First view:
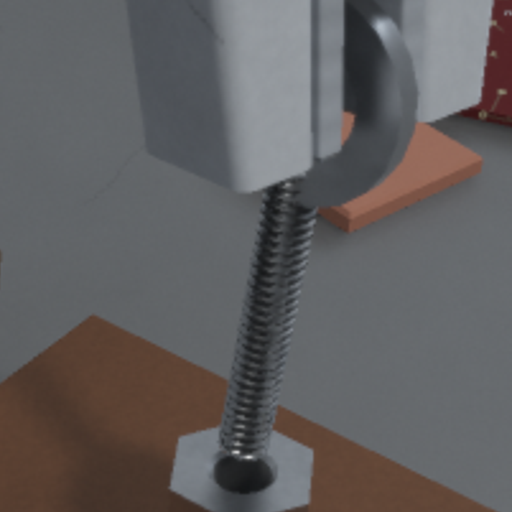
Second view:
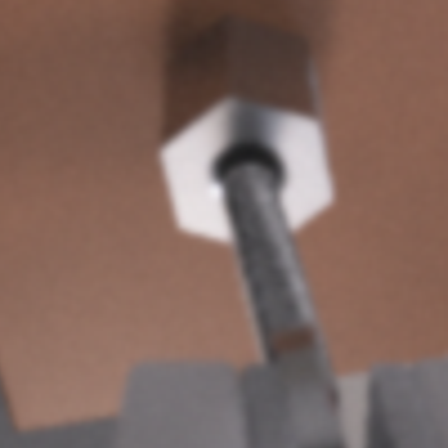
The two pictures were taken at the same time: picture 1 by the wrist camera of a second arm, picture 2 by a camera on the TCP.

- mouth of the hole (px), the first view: (242, 469)
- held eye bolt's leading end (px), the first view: (242, 446)
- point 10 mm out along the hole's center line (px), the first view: (251, 367)
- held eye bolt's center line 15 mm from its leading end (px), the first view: (275, 277)
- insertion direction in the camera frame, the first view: [-0.01, 0.71, 0.71]
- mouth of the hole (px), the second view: (247, 175)
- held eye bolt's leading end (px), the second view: (248, 190)
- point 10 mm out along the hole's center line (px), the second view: (251, 253)
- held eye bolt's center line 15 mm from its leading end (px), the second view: (282, 314)
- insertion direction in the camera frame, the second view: [0.04, -0.37, 0.93]
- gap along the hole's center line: 2.3 mm
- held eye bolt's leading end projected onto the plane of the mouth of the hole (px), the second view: (247, 173)
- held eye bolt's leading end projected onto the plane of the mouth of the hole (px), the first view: (241, 468)
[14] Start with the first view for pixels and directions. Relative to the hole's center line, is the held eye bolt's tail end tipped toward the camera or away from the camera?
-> away
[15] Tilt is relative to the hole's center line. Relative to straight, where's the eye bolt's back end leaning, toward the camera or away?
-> It's leaning away from the camera.
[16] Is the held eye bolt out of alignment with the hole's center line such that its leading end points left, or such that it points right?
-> left
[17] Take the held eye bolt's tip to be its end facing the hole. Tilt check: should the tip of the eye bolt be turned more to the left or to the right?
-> right
